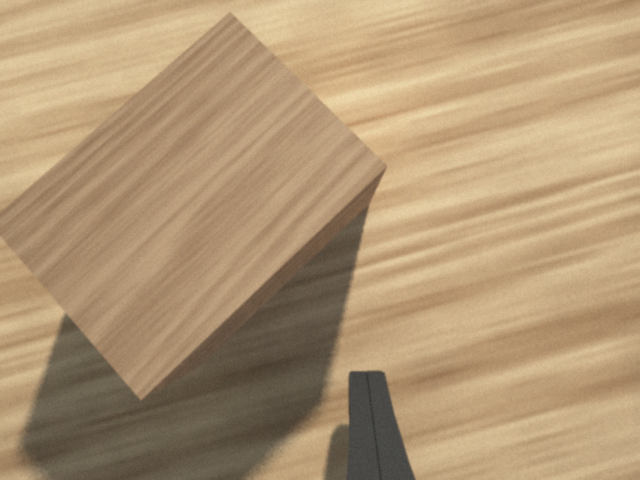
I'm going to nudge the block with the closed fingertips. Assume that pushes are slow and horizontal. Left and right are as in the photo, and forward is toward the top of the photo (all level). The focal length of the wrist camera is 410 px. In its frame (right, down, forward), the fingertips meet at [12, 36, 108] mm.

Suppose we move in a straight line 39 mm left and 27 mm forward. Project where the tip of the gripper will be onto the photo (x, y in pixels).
[220, 275]

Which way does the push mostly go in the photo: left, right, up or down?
left

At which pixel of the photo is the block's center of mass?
[212, 211]

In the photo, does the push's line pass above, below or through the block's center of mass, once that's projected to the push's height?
Below it

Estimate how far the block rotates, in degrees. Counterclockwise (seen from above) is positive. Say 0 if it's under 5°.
-18
